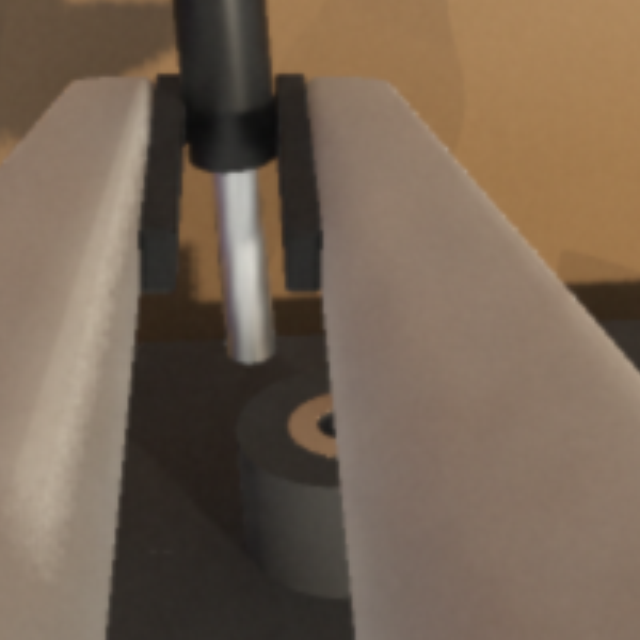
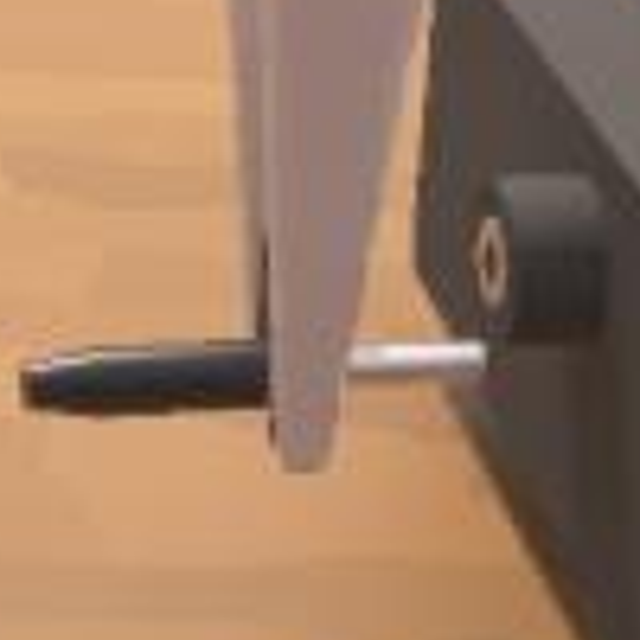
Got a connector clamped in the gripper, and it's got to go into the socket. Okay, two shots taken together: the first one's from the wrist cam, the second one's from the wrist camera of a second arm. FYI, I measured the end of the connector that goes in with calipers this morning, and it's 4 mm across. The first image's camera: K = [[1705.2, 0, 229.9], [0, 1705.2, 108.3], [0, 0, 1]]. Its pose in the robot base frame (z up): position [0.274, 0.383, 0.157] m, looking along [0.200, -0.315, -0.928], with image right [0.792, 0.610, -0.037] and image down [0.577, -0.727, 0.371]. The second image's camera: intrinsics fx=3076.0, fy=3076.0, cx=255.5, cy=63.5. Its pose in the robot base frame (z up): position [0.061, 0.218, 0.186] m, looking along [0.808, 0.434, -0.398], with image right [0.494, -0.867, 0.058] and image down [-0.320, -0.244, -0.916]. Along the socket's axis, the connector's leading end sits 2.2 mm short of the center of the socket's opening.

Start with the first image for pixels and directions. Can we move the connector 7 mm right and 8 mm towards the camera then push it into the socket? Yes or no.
Yes. It's already straight, so go ahead.
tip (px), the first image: [252, 356]
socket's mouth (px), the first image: [347, 423]
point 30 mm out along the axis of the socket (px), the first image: [326, 61]
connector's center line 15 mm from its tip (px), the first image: [236, 189]
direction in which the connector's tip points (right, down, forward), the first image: [0.09, 0.92, 0.38]
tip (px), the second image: [485, 361]
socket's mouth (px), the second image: [491, 262]
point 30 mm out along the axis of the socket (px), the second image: [205, 276]
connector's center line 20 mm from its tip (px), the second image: [293, 371]
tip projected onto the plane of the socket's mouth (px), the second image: [505, 360]
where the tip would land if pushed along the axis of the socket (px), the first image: [253, 379]
